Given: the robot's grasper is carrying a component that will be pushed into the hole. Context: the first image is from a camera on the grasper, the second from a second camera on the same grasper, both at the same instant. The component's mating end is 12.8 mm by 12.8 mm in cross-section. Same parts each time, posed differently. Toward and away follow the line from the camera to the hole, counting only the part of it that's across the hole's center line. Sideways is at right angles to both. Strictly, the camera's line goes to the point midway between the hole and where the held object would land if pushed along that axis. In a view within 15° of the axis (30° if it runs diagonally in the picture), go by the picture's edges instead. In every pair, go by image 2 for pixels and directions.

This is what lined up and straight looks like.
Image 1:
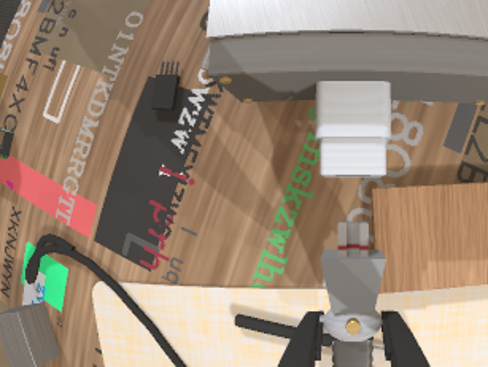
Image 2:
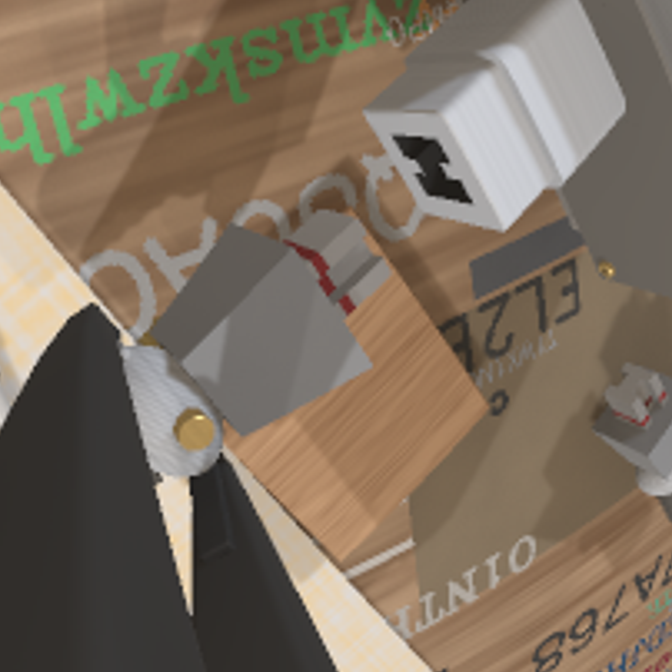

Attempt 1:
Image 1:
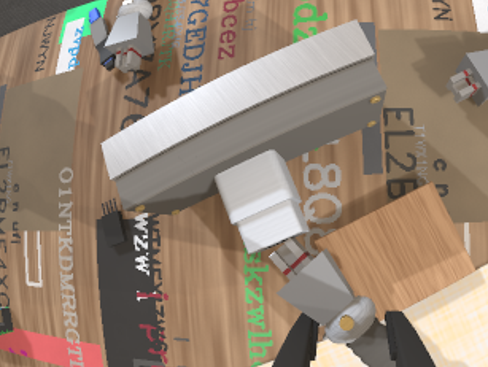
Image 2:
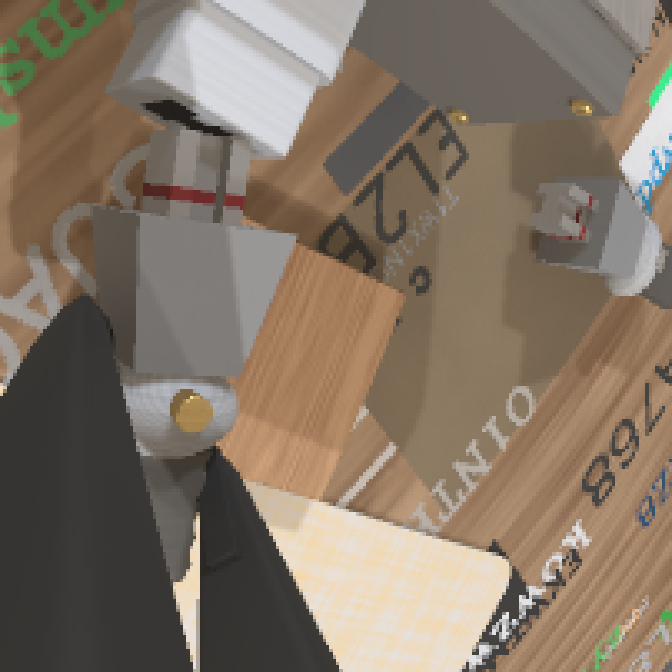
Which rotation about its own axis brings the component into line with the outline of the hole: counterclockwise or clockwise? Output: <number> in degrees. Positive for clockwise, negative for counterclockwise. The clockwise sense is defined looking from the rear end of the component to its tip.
0

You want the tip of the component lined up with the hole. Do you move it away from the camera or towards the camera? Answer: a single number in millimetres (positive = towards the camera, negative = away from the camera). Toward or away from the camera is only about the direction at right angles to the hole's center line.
-4.7

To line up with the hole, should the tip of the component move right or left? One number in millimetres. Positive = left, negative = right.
+2.4

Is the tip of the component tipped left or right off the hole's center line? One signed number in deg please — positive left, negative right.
+18
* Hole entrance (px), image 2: x=190, y=123
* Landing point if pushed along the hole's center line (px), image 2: x=206, y=123

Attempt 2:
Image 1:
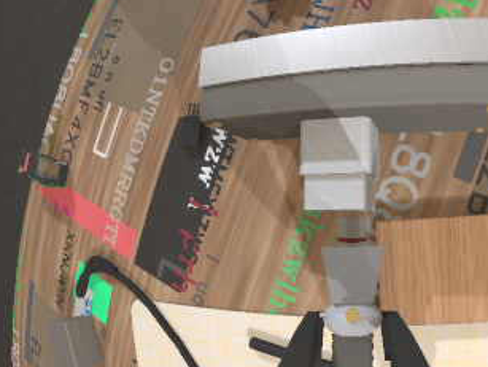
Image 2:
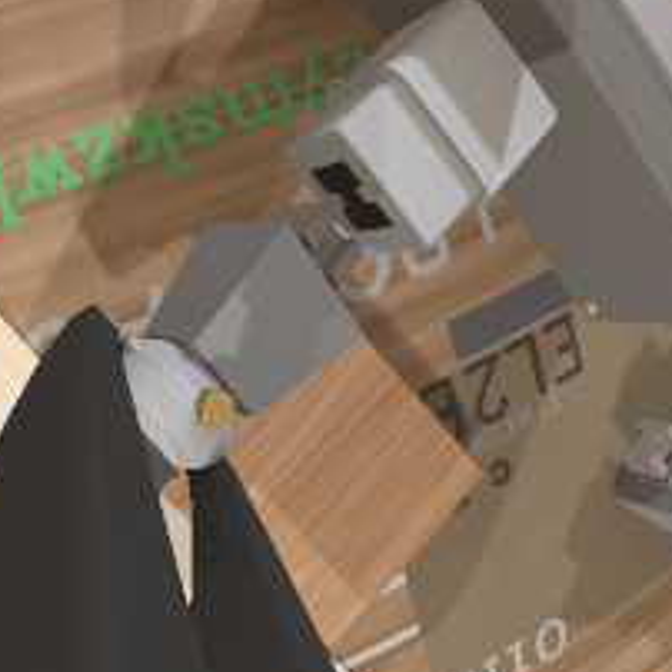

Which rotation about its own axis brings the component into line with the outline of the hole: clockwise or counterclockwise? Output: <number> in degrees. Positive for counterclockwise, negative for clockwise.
+13

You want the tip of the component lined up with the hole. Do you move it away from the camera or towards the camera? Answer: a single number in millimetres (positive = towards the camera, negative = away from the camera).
+9.2

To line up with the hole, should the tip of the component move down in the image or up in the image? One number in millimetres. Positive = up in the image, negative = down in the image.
+0.8

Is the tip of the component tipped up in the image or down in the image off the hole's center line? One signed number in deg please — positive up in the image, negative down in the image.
+5
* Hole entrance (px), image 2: x=350, y=197
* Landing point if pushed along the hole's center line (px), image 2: x=340, y=213

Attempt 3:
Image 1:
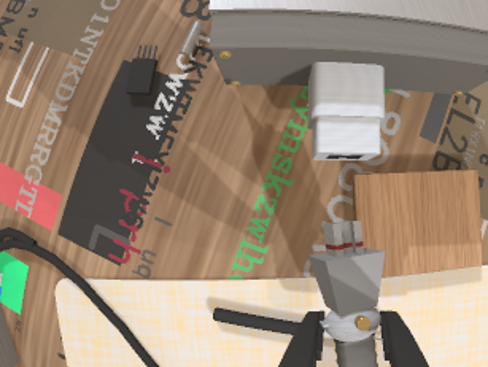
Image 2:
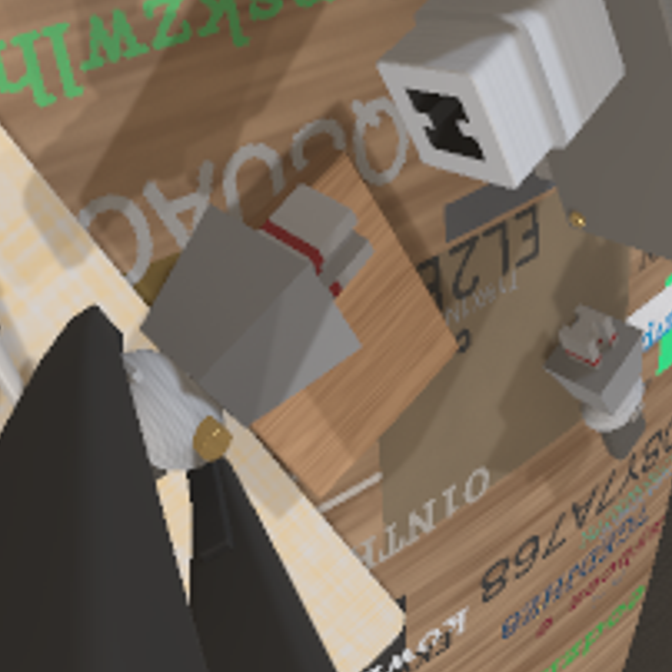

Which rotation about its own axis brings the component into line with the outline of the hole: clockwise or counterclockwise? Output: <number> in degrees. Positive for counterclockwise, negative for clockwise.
+13

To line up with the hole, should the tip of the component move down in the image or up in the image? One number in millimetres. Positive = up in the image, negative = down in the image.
-1.6

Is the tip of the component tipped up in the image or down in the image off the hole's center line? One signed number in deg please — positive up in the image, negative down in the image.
+5
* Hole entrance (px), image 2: x=445, y=124
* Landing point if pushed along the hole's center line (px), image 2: x=439, y=117

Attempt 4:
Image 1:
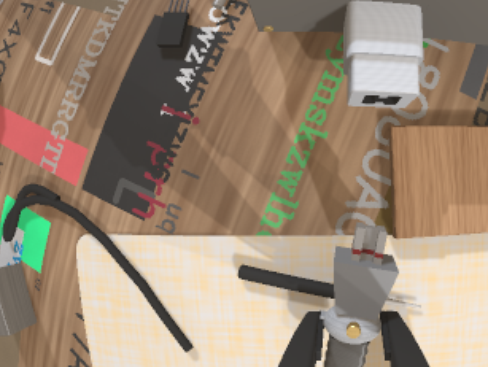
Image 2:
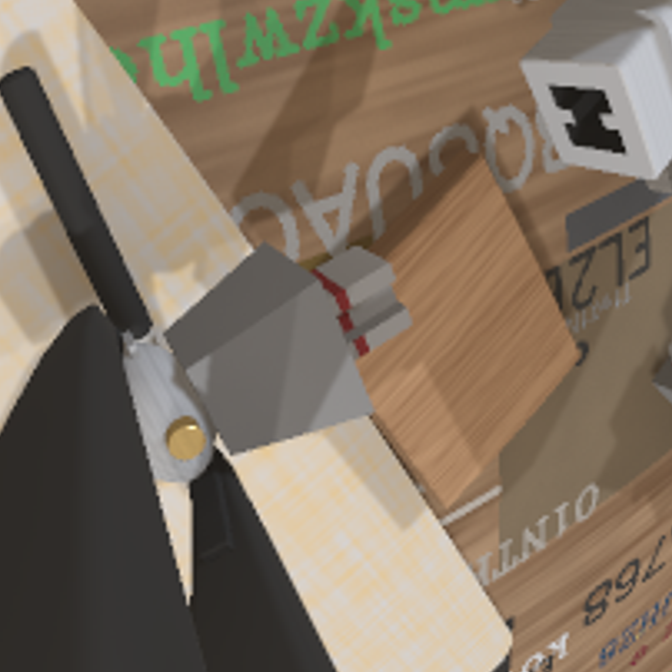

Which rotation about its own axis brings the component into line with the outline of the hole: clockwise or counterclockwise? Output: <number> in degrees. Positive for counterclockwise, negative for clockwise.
-4

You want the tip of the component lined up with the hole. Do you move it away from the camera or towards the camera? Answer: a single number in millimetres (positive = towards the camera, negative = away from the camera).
+3.0

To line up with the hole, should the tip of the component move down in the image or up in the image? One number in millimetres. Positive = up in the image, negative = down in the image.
-5.6

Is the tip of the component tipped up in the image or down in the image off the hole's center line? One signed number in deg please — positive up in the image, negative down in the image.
-11
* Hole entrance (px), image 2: x=587, y=119
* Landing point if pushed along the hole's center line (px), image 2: x=561, y=105

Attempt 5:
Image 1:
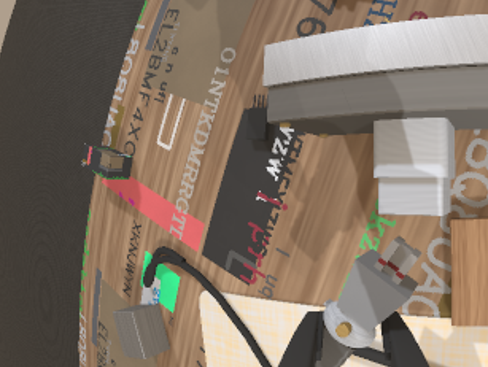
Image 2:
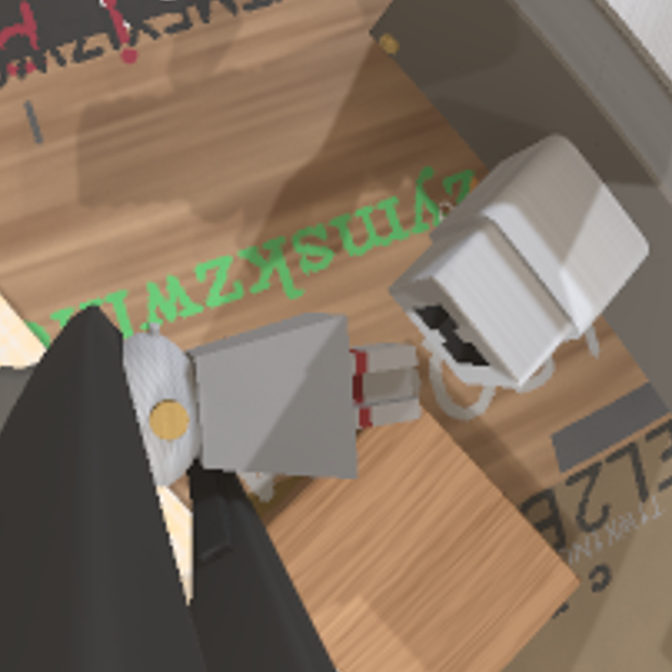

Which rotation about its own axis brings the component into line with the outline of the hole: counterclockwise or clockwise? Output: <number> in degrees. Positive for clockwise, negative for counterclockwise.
-4

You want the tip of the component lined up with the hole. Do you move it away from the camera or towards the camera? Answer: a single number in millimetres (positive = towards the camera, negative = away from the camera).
-6.6

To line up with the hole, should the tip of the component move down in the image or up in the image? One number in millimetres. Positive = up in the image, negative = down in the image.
-0.2

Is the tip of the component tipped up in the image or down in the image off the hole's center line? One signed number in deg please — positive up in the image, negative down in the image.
-33
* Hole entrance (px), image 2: x=450, y=336
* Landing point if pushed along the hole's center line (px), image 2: x=457, y=327
